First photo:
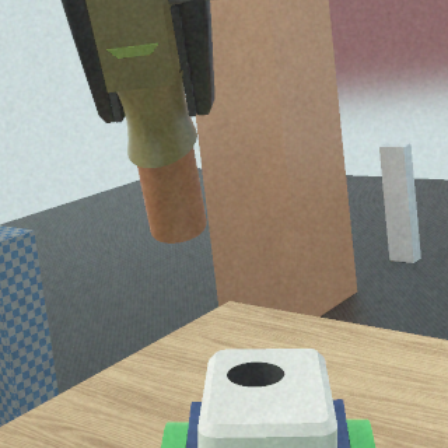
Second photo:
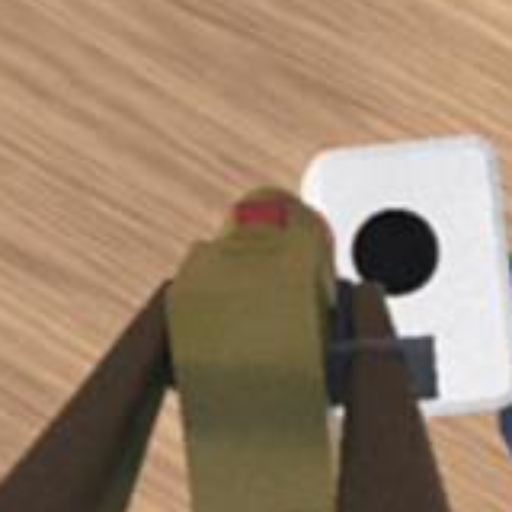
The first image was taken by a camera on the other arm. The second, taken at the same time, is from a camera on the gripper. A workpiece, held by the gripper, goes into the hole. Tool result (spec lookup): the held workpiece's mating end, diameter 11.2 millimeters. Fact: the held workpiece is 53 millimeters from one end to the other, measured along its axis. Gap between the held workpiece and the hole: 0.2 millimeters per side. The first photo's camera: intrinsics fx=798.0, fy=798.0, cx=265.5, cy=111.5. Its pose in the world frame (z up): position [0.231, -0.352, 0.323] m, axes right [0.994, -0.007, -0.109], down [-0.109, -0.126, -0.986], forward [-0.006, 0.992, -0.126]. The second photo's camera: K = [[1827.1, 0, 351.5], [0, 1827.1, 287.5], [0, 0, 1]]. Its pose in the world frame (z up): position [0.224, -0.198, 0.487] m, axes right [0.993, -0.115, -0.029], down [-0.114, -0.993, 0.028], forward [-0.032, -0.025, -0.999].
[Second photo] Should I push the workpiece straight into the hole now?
No. Swing the workpiece's back end 5° right and 16° up in the image, pivoting on its tip. Move the workpiece 14.9 mm right. Then slide it straight in.
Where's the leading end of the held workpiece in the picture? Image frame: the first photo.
(179, 229)
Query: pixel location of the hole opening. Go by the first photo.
(255, 374)
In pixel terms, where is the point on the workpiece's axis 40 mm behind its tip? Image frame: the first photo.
(142, 37)
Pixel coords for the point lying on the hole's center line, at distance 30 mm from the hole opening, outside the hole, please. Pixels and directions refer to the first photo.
(253, 227)
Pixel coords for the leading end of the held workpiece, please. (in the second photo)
(286, 245)
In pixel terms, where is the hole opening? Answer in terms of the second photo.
(395, 252)
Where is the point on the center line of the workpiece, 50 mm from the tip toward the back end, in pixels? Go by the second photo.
(255, 394)
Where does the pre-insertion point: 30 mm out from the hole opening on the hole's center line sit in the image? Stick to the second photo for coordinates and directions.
(418, 246)
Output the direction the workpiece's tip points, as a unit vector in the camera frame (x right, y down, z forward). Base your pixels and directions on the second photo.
[0.02, -0.28, 0.96]
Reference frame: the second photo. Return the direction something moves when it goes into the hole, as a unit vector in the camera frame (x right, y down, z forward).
[-0.06, 0.00, 1.00]
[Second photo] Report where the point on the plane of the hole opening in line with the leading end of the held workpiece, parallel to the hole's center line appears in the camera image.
(280, 251)
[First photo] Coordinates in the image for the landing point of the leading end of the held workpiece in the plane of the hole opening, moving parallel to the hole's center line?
(183, 371)
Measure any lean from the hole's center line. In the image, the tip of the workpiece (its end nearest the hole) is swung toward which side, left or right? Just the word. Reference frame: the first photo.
right
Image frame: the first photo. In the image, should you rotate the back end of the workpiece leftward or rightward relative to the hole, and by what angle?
Rightward, 7°
